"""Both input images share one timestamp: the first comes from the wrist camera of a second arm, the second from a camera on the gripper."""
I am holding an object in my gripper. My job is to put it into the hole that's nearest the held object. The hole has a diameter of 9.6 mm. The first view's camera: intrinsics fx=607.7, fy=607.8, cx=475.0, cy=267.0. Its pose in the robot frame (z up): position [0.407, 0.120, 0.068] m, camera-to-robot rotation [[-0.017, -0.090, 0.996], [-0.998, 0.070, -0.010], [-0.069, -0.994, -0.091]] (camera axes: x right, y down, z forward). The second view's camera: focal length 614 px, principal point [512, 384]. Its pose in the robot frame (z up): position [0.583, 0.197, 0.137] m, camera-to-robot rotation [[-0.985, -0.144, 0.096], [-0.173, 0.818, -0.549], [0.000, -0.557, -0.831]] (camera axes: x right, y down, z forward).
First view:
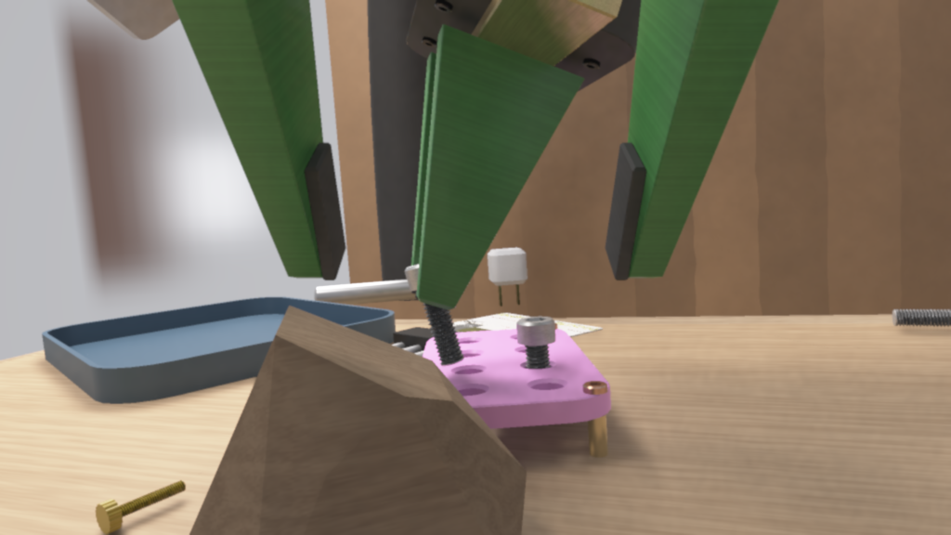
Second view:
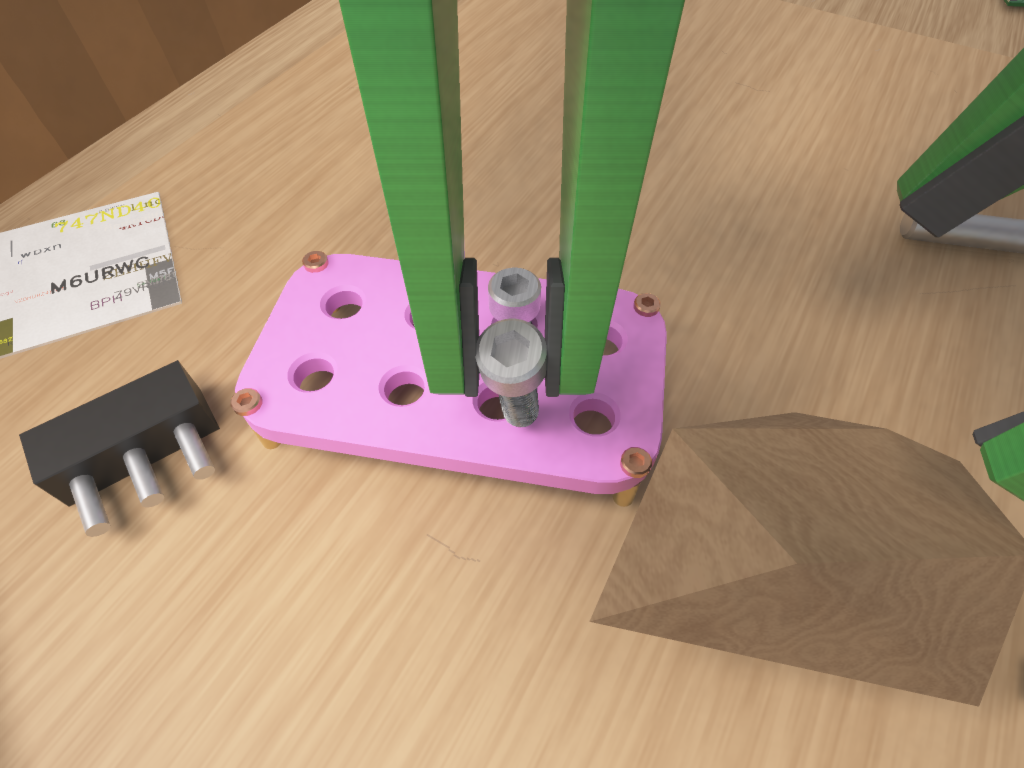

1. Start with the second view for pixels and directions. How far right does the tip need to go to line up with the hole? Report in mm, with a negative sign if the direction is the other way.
-5.3
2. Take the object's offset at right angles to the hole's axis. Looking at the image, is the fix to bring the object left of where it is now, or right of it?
The fix is to bring it left.
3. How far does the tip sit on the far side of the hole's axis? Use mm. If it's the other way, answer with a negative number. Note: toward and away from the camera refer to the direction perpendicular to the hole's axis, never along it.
-5.8
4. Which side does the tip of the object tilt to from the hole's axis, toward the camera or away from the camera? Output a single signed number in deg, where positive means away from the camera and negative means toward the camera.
12
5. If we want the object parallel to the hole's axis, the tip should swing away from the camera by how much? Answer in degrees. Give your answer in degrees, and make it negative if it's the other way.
-12
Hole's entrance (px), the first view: [468, 369]
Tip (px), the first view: [452, 362]
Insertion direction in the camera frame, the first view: [0.07, 0.99, 0.09]
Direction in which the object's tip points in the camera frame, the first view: [0.28, 0.96, 0.06]
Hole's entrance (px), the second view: [497, 399]
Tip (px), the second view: [521, 411]
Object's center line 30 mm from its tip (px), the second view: [511, 353]
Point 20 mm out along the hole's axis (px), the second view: [495, 346]
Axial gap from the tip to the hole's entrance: 4.3 mm
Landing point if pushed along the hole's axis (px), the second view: [521, 421]
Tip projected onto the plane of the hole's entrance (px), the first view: [453, 375]
